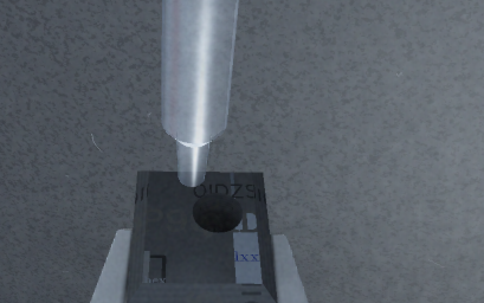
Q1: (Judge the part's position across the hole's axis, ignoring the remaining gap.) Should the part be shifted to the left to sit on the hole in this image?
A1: No
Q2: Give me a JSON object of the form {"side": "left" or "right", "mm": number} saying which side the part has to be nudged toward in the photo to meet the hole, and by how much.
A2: {"side": "right", "mm": 4}
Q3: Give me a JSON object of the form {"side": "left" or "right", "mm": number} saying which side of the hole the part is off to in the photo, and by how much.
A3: {"side": "left", "mm": 4}
